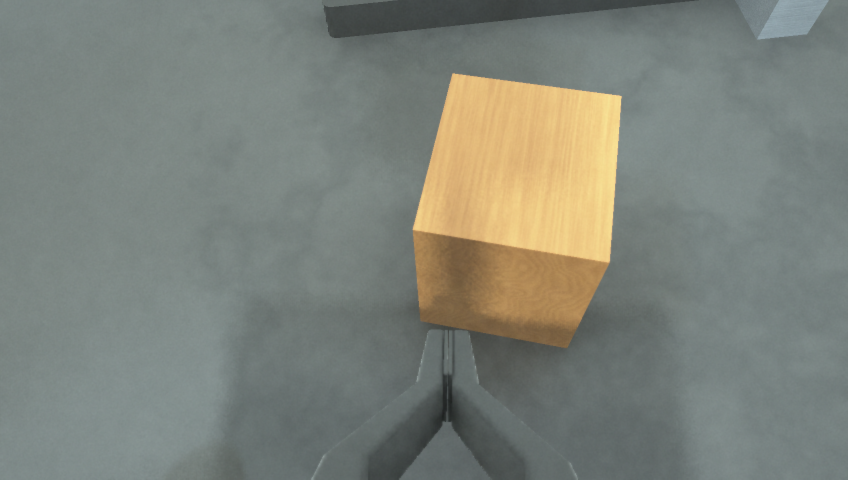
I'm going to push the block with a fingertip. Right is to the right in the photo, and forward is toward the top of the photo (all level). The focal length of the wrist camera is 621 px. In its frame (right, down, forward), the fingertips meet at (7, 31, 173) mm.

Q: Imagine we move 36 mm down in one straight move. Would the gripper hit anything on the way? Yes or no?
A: No

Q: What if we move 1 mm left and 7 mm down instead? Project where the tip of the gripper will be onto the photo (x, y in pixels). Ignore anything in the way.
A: (445, 360)

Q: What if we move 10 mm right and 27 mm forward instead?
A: (479, 265)

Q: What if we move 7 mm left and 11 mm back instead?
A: (424, 393)

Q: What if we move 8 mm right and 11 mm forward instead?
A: (473, 314)

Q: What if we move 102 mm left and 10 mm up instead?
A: (69, 343)

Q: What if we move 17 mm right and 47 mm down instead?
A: (496, 398)
